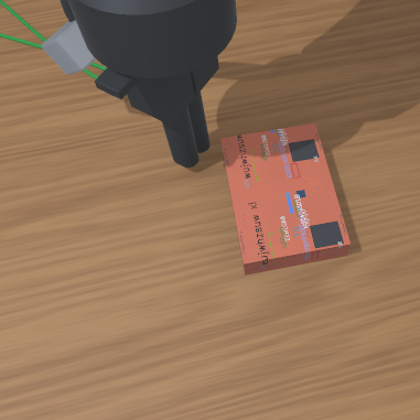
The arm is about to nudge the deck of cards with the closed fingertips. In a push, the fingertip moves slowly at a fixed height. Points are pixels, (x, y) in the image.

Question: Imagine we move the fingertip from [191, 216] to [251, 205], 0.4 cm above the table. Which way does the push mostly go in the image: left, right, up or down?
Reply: right

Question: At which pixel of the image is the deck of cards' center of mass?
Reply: [281, 195]

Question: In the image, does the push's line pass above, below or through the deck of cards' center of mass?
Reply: Through it

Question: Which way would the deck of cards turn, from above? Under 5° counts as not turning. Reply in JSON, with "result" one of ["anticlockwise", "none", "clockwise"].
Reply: {"result": "none"}
